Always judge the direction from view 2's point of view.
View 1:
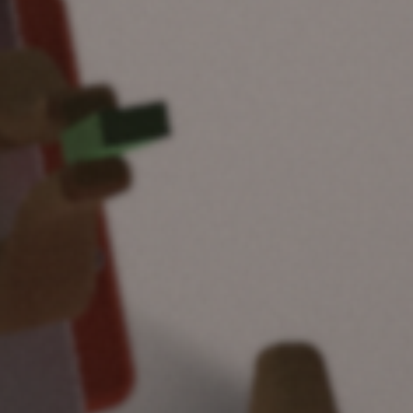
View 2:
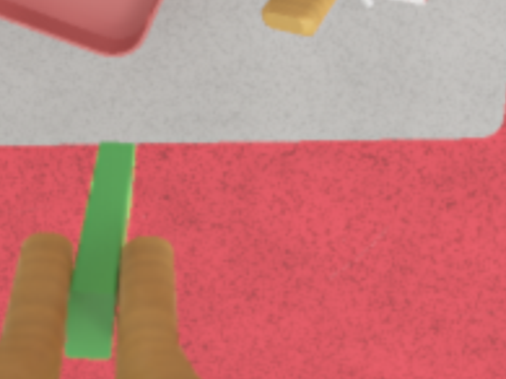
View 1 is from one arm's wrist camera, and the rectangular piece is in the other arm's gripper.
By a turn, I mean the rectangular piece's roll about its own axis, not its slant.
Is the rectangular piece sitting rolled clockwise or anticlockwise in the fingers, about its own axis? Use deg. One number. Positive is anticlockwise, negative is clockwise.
+0.8
